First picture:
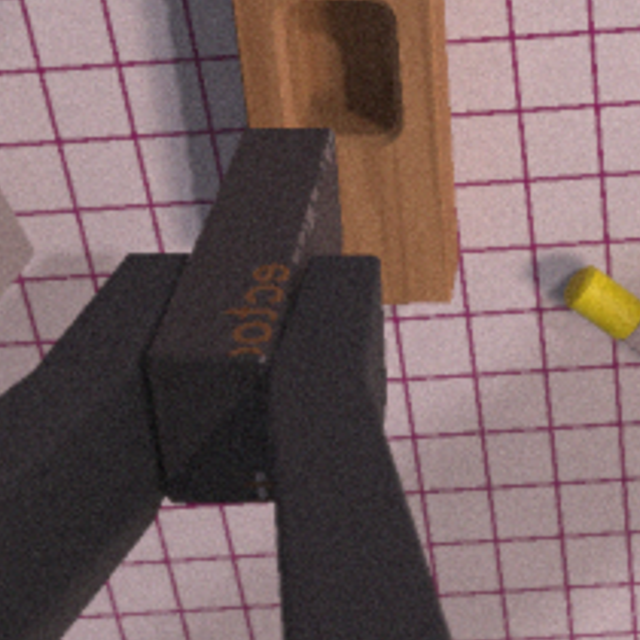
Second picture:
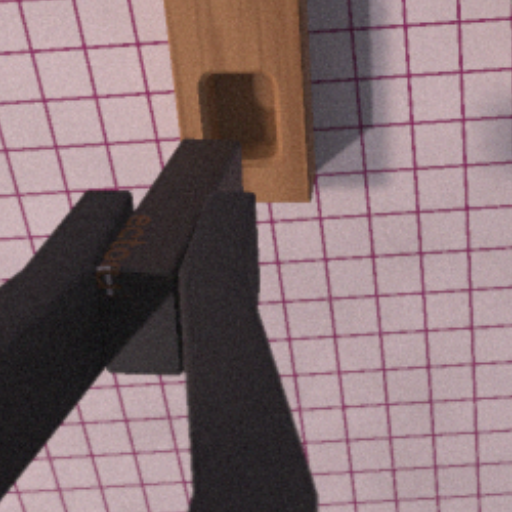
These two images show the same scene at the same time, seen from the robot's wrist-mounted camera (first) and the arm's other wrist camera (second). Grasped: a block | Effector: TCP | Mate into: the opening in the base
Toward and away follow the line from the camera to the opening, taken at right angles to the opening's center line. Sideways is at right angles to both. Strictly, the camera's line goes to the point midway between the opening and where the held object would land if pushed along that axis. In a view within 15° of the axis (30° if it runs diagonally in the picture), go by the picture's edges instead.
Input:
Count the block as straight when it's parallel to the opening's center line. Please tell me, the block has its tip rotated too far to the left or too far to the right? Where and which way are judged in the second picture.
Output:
Too far to the right.

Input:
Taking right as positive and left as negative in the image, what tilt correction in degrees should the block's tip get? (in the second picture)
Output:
-3°

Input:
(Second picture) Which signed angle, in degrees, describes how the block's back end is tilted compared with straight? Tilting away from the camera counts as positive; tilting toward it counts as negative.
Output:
-2°

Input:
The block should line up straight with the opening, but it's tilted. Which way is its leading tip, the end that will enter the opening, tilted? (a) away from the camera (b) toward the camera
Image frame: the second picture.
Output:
a

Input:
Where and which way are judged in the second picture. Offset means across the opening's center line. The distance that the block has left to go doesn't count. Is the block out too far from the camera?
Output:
No

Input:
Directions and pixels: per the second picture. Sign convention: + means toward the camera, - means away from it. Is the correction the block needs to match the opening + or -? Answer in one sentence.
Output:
The correction is -.
